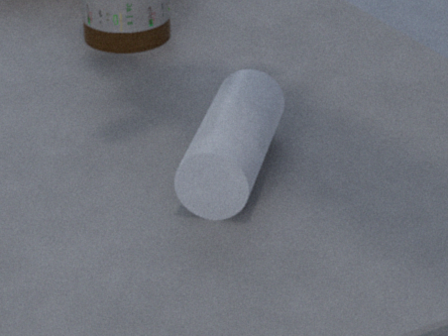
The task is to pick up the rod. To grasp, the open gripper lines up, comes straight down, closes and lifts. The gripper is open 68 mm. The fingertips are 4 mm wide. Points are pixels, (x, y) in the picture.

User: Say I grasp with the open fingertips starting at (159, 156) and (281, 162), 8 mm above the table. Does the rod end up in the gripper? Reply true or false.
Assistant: true
